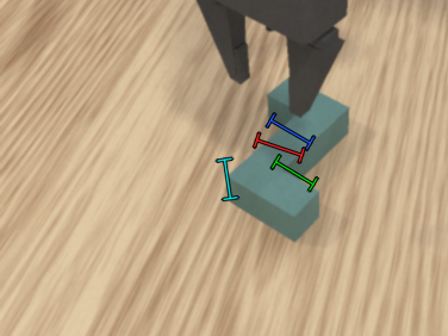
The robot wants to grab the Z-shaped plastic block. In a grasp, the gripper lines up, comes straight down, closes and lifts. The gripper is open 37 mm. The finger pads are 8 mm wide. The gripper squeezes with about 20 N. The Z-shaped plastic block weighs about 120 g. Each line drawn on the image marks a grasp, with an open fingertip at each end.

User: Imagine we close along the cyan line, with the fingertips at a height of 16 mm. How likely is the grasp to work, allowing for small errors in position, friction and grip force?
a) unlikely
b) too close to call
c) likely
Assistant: a
